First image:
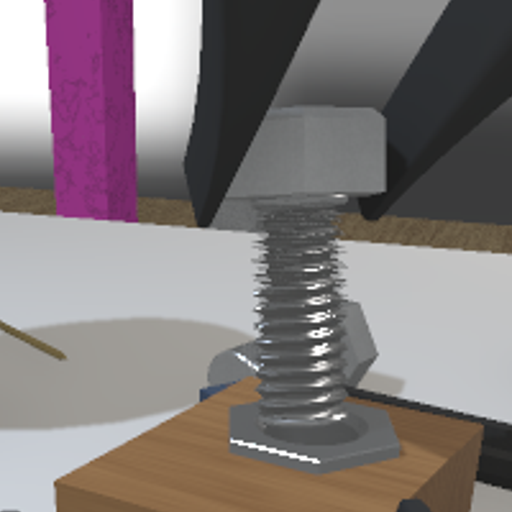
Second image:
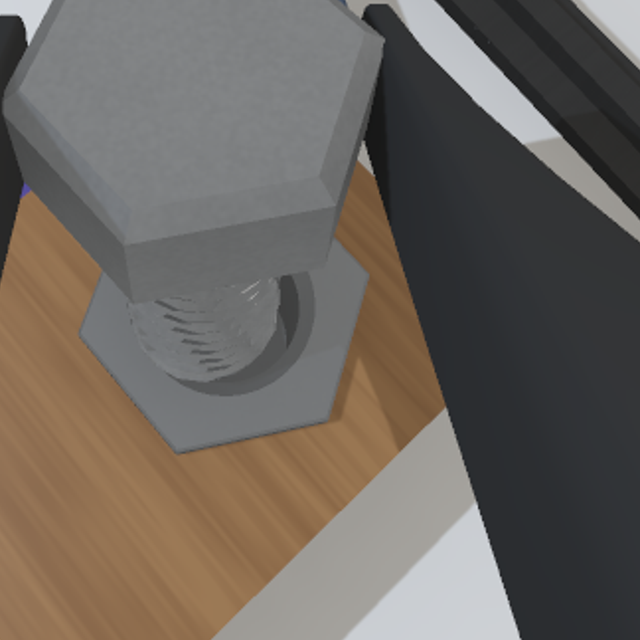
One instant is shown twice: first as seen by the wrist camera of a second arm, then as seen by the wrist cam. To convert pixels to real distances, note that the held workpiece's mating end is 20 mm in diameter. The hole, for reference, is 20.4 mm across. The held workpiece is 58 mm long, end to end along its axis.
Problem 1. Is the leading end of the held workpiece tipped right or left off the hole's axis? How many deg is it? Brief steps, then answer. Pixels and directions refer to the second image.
Leading end at [203, 311]
50 mm back along its center line: [196, 109]
If it were straight, that would be at [198, 203]
The difference has a component of 2.4 px left
At about 10.73 px/mm, that's 2.4 / 10.73 = 0.2 mm
Its top leans asin(0.2 / 50) = 0° that way
=> 0°

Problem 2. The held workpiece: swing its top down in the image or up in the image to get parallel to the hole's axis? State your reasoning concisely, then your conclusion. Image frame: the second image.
Leading end at [203, 311]
50 mm back along its center line: [196, 109]
If it were straight, that would be at [198, 203]
The difference has a component of 96.8 px up in the image
At about 10.18 px/mm, that's 96.8 / 10.18 = 9.5 mm
Its top leans asin(9.5 / 50) = 11° that way, so its leading end points down in the image
=> Down

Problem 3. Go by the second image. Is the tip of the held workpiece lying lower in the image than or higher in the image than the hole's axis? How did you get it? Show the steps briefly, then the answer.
Leading end at [203, 311], hole at [225, 303]
Gap along the axis ≈ 1.9 mm
Pushed straight in, it lands at [203, 314]
Its miss has a component of 10.8 px down in the image
Scale that way ≈ 7.41 px/mm
Offset = 10.8 / 7.41 = 1.5 mm
=> Lower

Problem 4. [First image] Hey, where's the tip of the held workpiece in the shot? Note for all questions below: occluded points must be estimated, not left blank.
[301, 419]

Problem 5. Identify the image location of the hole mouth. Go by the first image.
[311, 424]

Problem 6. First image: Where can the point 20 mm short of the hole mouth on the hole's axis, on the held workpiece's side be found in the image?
[318, 331]

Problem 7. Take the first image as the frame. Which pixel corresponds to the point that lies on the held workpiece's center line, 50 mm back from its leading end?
[298, 162]

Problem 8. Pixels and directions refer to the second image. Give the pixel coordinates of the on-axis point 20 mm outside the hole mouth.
[227, 269]

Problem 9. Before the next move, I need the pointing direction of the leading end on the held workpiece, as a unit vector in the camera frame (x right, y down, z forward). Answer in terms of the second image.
[0.00, 0.55, 0.83]

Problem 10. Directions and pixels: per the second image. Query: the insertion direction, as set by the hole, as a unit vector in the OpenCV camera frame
[-0.01, 0.38, 0.92]

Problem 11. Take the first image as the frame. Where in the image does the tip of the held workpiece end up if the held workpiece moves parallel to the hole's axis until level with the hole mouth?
[301, 427]

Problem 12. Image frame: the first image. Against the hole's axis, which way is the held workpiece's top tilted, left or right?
Left

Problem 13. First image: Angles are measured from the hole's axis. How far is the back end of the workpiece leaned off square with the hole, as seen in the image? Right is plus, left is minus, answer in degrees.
-5°

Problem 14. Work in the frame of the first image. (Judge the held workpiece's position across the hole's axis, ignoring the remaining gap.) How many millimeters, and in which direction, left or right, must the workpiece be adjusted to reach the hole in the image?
2.1 mm, right
